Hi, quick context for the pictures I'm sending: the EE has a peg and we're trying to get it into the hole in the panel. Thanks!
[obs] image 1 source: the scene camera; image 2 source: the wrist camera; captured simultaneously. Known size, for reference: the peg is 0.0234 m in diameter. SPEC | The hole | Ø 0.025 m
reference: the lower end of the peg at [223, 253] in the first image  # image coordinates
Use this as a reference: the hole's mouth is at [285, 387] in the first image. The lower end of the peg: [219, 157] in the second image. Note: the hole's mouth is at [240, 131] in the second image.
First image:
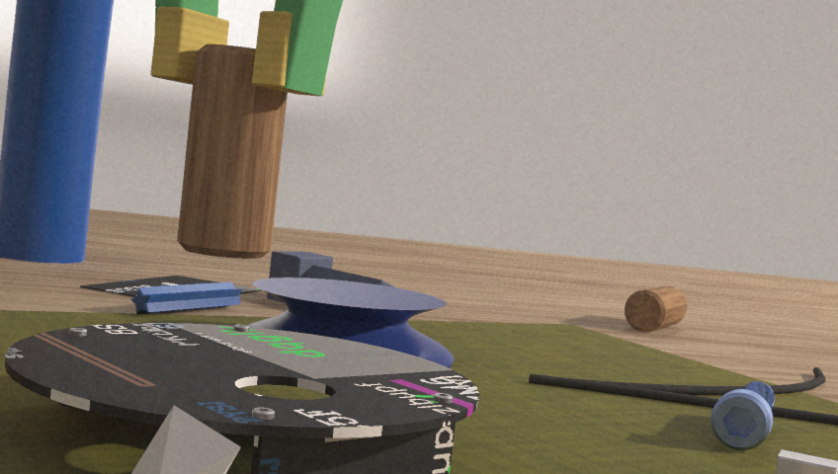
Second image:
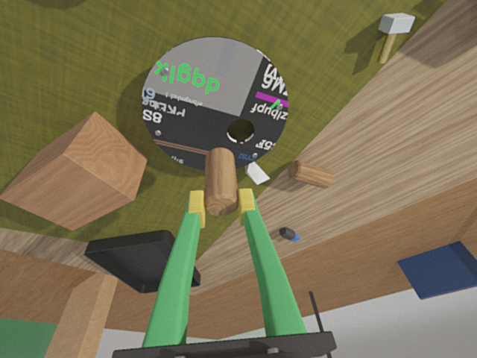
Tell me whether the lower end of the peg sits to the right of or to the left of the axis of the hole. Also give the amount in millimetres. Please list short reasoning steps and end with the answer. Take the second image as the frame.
Tip at [219, 157], hole at [240, 131]
Gap along the axis ≈ 30.9 mm
Pushed straight in, it lands at [219, 136]
Its miss has a component of 22.2 px to the left
Scale that way ≈ 1.09 px/mm
Offset = 22.2 / 1.09 = 20.4 mm
Answer: left, 20.4 mm

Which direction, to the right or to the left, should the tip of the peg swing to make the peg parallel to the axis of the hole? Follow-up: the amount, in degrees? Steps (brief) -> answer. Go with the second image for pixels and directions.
Tip at [219, 157]
50 mm back along its center line: [221, 206]
If it were straight, that would be at [221, 206]
The difference has a component of 0.0 px to the left
At about 1.51 px/mm, that's 0.0 / 1.51 = 0.0 mm
Its tail end leans asin(0.0 / 50) = 0° that way
Answer: 0°

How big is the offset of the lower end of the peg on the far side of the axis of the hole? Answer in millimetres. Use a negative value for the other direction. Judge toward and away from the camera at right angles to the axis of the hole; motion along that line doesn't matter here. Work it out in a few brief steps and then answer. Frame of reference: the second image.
The second image: tip at [219, 157], hole at [240, 131]
The first image: tip at [223, 253], hole at [285, 387]
Let g be the gap along the axis, d the offset away from the second image's camera, and s the offset to the right in the second image
s ≈ -20.4 mm
In the second image it looks 18.0 mm out along the axis: 0.55 g + 0.83 d + 0.07 s = 18.0
In the first image it looks 31.8 mm out along the axis: 0.98 g - 0.19 d - 0.11 s = 31.8
Solving: g = 30.7 mm, d = 3.0 mm
Answer: 3.0

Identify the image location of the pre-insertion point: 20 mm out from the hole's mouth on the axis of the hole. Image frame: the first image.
[294, 307]

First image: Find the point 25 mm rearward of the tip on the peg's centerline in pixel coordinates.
[233, 154]

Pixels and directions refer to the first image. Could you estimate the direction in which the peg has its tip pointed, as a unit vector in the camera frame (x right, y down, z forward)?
[-0.11, 0.99, 0.07]

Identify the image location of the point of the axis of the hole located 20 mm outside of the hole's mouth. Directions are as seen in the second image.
[243, 144]

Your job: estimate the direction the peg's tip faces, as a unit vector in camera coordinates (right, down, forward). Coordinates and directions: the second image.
[-0.08, -0.71, 0.70]

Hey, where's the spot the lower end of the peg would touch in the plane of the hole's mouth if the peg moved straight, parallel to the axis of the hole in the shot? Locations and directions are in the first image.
[211, 373]

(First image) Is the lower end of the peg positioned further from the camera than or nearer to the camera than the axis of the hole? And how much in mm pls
further, 8.5 mm

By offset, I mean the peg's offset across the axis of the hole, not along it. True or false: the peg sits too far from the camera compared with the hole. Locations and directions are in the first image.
True
